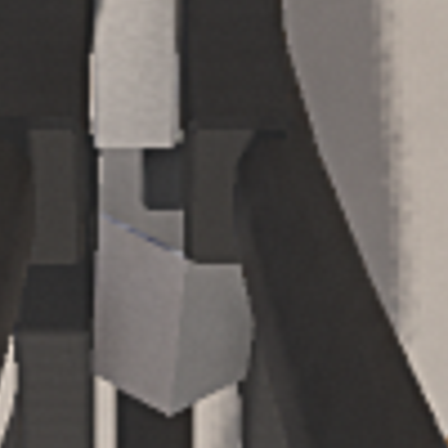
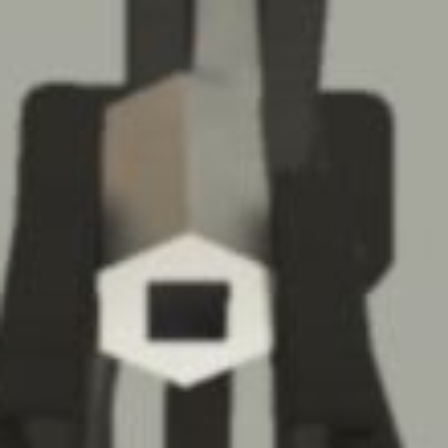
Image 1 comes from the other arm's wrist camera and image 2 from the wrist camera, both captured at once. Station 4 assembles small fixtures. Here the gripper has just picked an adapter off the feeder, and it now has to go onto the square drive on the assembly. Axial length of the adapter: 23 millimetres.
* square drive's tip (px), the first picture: (134,114)
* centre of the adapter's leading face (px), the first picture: (184,175)
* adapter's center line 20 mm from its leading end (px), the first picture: (170,317)
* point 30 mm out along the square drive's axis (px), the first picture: (134,330)
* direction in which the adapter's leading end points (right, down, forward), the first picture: [0.04, -0.75, -0.66]
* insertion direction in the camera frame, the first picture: [0.00, -0.75, -0.66]
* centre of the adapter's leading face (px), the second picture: (181,143)
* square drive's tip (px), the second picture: (225,95)
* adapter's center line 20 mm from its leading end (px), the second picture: (186,287)
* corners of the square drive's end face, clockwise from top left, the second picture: (192,65), (261,67), (258,125), (190,123)
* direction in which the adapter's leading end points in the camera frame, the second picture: [-0.03, -0.59, 0.81]
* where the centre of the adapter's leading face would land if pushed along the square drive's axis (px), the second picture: (182,104)
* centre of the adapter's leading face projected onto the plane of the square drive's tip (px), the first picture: (185,125)
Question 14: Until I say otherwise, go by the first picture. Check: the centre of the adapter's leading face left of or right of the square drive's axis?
right
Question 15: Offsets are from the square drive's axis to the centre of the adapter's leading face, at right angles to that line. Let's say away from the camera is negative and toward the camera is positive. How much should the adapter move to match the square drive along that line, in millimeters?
-1.0 mm
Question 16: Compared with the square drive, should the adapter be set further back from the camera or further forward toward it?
Further back
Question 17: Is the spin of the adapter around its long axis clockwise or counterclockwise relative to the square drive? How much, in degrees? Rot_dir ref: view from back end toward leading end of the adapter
0 degrees
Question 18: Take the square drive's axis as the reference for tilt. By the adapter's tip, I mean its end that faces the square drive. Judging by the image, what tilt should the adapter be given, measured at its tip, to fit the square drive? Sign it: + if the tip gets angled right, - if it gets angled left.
-2°
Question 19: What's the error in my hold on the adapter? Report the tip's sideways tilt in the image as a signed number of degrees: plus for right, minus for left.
2°
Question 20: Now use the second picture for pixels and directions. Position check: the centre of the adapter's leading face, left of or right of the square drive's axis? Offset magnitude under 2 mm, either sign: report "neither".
left
